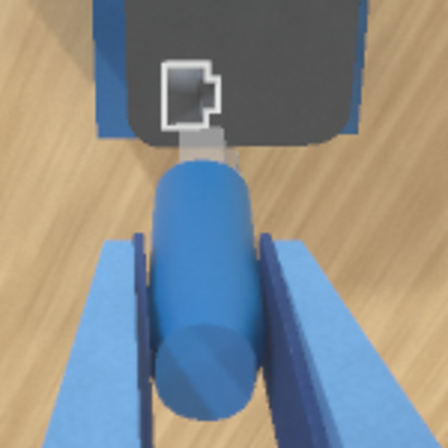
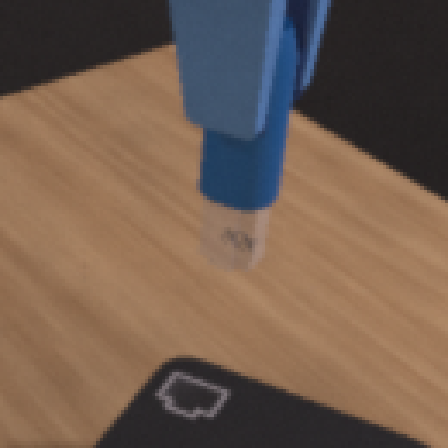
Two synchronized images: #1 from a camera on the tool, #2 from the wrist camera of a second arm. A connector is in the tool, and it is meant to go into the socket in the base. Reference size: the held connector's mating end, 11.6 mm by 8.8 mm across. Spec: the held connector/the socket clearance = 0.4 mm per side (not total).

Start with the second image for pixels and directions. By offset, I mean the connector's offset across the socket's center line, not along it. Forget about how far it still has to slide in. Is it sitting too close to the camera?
Yes

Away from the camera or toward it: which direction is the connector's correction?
Away from the camera.

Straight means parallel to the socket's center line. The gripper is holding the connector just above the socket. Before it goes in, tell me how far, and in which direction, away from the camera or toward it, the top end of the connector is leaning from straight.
3 degrees, away from the camera

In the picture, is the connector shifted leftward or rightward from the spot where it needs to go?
It's shifted rightward.

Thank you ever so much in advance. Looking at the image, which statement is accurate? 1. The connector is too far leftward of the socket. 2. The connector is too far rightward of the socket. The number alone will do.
2

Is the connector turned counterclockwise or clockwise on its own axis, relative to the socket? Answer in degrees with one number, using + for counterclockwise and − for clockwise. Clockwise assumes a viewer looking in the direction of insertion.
-1

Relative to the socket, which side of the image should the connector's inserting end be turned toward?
Right

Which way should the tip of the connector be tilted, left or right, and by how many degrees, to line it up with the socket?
Right, 3 degrees

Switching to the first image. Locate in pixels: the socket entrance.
(185, 95)

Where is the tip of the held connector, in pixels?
(200, 161)

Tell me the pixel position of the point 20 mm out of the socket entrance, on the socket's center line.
(192, 140)

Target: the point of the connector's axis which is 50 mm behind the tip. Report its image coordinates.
(205, 372)

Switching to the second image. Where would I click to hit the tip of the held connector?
(230, 256)

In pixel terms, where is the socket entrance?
(192, 394)

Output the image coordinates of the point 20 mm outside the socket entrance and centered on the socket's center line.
(195, 328)

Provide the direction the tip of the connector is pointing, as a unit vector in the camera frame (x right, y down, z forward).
[-0.07, 0.81, 0.58]

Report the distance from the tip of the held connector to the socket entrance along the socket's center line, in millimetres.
42.0 mm

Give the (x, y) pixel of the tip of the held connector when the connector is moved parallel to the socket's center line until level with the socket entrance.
(222, 403)

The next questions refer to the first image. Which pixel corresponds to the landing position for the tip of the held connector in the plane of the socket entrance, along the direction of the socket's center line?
(183, 61)
